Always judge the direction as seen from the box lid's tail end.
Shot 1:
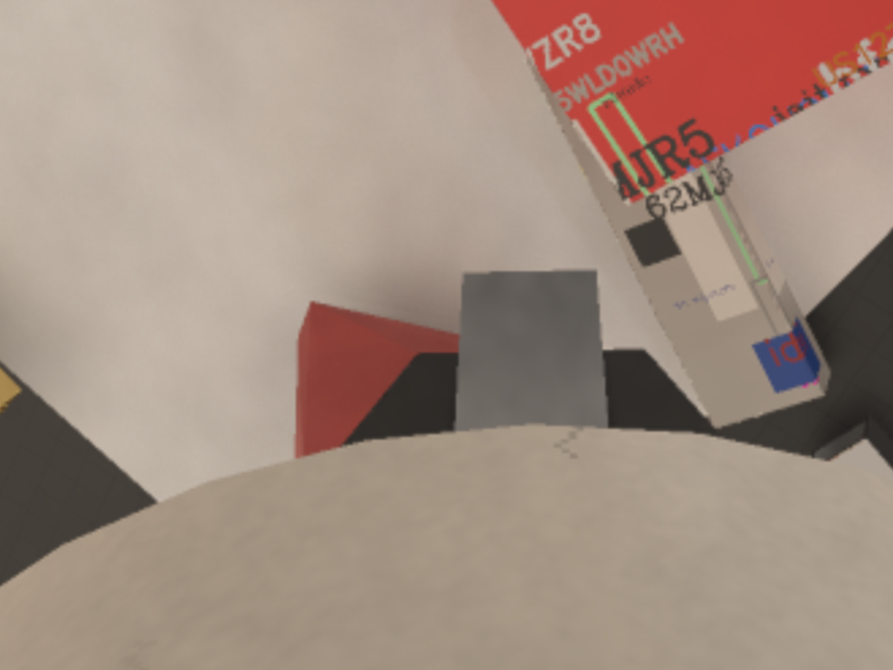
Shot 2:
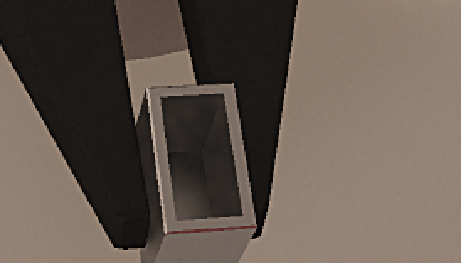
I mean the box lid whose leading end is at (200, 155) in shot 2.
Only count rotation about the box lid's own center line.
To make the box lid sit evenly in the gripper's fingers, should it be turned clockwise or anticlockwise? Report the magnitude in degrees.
0.1° anticlockwise
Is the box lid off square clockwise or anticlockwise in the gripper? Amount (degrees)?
0.1° clockwise
